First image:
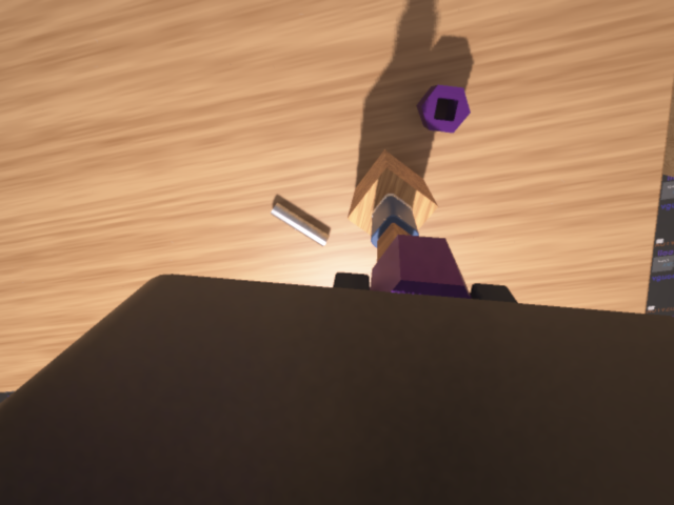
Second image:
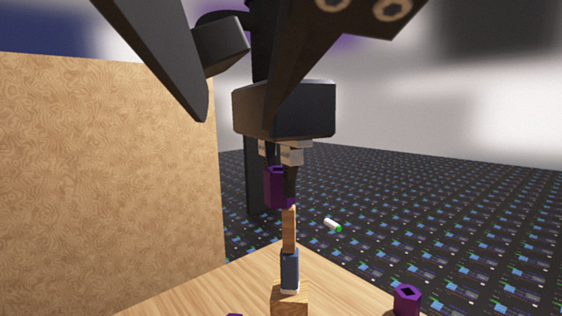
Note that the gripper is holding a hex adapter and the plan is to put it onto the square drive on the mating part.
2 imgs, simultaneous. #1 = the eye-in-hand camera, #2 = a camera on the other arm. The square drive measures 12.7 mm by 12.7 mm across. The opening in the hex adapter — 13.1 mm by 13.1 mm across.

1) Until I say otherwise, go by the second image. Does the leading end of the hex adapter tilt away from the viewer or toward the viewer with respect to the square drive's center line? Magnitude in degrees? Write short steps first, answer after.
If it were straight, the hex adapter would be seen about 69° from end-on
It's seen about 67° from end-on
Its tail end leans 69 - 67 = 2° toward the viewer, so its leading end points away from the viewer
=> Away, 2 deg
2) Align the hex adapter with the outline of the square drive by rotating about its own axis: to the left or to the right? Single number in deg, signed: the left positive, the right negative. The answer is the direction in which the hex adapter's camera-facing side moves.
3
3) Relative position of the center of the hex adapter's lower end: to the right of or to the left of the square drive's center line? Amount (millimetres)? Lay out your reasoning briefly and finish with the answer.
Leading end at (279, 203), square drive at (288, 206)
Gap along the axis ≈ 2.9 mm
Pushed straight on, it lands at (279, 205)
Its miss has a component of 8.6 px to the left
Scale that way ≈ 1.01 px/mm
Offset = 8.6 / 1.01 = 8.5 mm
=> Left, 8.5 mm
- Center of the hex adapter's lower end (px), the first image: (416, 272)
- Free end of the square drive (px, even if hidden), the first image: (400, 285)
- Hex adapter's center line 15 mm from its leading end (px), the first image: (419, 292)
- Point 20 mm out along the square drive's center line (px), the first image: (403, 315)
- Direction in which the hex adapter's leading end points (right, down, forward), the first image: [0.13, -0.37, 0.92]
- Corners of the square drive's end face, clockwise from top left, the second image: (283, 204), (294, 204), (293, 208), (282, 208)
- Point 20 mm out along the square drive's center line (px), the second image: (288, 186)
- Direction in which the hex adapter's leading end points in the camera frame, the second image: [0.02, 0.97, 0.23]
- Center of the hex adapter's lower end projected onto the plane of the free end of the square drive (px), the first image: (416, 268)
